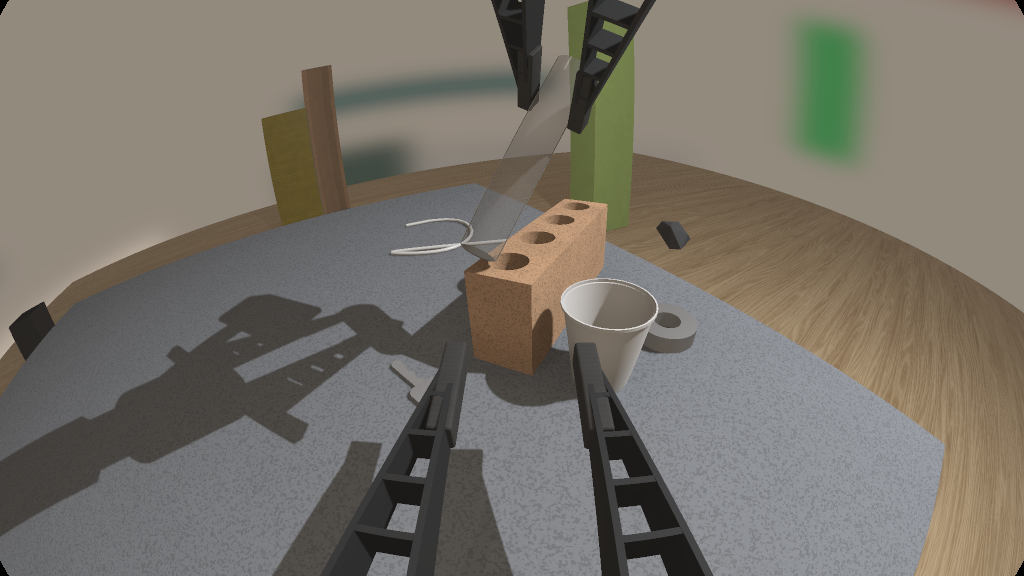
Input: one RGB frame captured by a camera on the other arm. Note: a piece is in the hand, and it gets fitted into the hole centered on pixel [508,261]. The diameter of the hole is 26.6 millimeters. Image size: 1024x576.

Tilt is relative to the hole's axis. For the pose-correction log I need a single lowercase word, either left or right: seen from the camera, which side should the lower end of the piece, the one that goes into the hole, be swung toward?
right

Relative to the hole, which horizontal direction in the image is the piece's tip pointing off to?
Left

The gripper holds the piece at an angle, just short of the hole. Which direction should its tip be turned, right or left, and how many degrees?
Right, 30 degrees

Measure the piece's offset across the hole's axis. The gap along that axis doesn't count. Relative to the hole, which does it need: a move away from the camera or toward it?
away

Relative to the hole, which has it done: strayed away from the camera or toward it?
toward

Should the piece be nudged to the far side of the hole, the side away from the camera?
Yes

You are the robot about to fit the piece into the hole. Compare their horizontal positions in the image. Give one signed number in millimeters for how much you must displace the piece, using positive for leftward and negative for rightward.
-18.9 mm

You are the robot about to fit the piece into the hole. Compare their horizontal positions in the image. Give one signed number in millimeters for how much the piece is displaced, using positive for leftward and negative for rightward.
+18.9 mm

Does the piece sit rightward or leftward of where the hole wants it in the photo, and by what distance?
Leftward, 18.9 mm

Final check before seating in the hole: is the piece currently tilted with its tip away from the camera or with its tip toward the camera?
It is tilted with its tip 10° toward the camera.

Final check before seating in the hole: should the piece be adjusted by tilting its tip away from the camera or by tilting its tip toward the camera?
It should be adjusted by tilting its tip 10° away from the camera.
